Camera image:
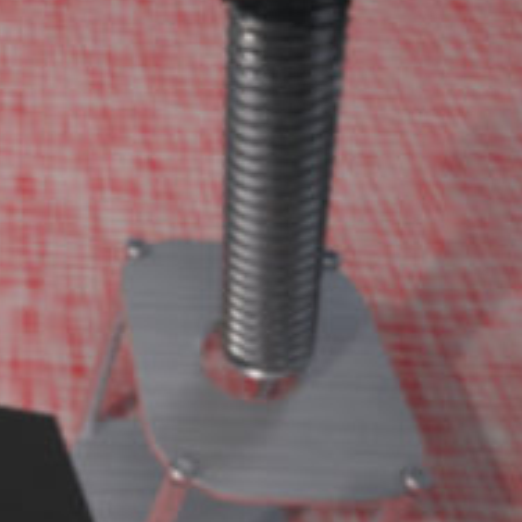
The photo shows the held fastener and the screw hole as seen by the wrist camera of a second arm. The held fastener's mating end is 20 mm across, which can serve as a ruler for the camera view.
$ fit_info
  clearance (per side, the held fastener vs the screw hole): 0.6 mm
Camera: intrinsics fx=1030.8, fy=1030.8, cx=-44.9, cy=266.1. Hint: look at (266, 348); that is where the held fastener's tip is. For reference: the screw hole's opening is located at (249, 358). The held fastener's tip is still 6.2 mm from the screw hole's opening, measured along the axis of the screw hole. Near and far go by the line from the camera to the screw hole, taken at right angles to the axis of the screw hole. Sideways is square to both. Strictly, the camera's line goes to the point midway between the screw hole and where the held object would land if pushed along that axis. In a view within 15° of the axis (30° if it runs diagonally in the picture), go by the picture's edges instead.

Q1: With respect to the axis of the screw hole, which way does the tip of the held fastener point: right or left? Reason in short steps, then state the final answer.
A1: Tip at (266, 348)
50 mm back along its center line: (278, 157)
If it were straight, that would be at (348, 166)
The difference has a component of 67.8 px left
At about 5.69 px/mm, that's 67.8 / 5.69 = 11.9 mm
Its upper end leans asin(11.9 / 50) = 14° that way, so its tip points right
Answer: right
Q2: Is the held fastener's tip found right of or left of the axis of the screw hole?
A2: right
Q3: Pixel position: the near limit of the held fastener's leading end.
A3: (254, 377)
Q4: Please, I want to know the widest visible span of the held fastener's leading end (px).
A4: 87 px
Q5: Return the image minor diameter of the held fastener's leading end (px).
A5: 60 px
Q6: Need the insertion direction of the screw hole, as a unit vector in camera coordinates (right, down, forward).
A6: [-0.09, 0.72, 0.69]
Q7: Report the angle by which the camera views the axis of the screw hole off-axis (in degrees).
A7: 45°
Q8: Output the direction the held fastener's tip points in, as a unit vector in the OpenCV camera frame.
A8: [0.15, 0.75, 0.64]
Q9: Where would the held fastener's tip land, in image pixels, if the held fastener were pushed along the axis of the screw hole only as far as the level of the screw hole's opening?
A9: (258, 366)
